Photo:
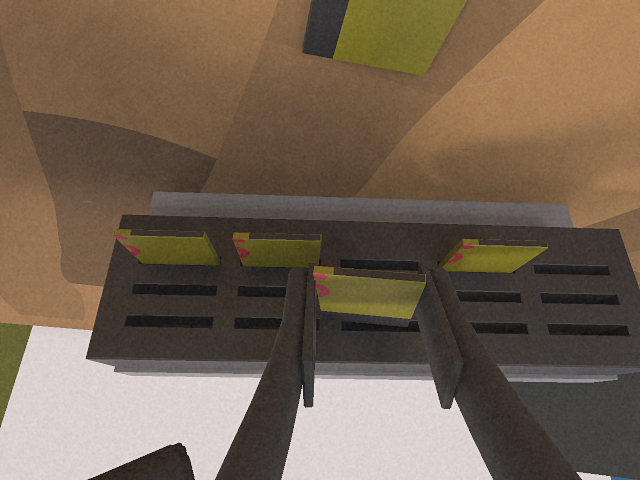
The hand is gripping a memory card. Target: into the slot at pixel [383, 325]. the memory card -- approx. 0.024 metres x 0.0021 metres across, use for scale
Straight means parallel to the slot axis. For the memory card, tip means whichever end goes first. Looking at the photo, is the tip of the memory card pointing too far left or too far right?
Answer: It's pointing too far right.
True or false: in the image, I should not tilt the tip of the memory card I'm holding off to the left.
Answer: False
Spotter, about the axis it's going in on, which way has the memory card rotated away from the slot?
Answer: Clockwise
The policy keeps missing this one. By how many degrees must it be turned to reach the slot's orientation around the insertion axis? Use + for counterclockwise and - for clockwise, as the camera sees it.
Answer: 6°
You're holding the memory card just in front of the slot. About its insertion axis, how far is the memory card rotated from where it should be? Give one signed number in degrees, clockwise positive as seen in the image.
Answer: +6°
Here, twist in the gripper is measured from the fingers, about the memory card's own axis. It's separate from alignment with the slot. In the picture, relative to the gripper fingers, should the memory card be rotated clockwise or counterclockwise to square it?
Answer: It should be rotated counterclockwise.
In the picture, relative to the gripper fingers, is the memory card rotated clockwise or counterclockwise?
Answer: It's rotated clockwise.
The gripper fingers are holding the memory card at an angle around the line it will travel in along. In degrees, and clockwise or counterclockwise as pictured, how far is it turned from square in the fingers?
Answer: 6 degrees, clockwise
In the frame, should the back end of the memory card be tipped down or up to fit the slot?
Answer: down
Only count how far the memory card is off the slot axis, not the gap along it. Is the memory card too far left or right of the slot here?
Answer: left
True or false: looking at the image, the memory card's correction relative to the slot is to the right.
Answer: True
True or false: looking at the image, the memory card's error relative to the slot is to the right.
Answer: False
